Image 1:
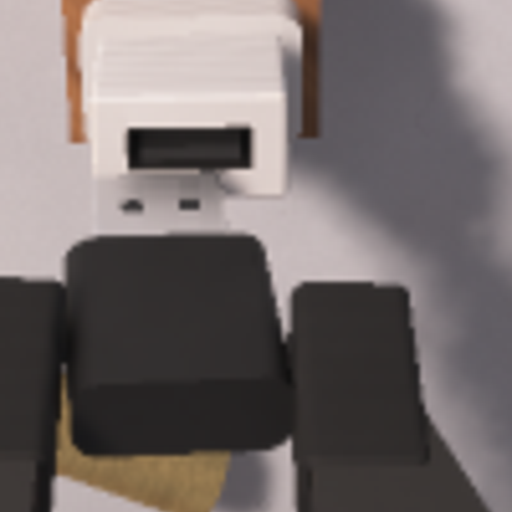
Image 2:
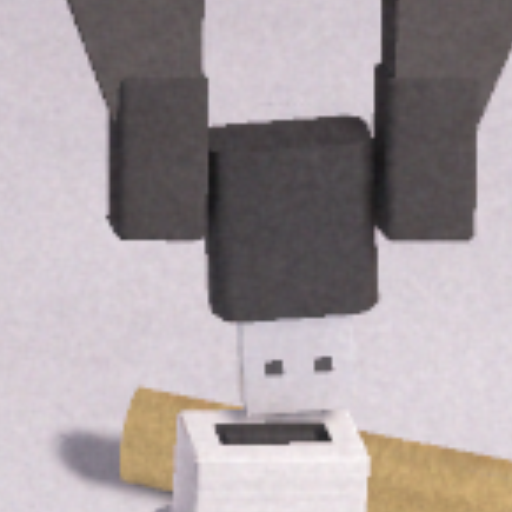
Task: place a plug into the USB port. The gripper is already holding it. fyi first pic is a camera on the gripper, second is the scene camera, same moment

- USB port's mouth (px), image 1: [190, 149]
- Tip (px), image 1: [155, 193]
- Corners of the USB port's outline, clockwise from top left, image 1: [125, 128], [253, 126], [254, 169], [127, 172]
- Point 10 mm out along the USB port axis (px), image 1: [188, 206]
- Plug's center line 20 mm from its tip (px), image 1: [171, 320]
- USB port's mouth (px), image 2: [272, 433]
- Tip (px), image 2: [297, 403]
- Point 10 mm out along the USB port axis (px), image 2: [278, 350]
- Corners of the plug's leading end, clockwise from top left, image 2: [238, 397], [349, 388], [356, 409], [245, 417]
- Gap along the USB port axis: 1.6 mm
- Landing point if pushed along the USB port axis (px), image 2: [296, 416]
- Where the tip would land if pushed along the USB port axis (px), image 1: [156, 184]
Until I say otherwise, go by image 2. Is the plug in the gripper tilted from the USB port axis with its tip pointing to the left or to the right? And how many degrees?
Right, 6°
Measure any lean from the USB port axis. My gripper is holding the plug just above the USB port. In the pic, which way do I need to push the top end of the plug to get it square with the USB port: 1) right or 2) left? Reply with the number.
1
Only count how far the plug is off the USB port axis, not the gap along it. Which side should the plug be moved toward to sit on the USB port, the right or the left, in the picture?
left
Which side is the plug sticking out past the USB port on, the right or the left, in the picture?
right
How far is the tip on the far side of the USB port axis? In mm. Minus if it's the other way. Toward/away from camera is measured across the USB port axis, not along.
4.4
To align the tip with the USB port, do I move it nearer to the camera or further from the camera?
Nearer
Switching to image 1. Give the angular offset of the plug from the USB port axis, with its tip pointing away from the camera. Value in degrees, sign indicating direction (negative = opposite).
0
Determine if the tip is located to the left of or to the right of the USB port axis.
Left
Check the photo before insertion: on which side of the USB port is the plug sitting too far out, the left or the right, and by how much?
The left, 3.1 mm
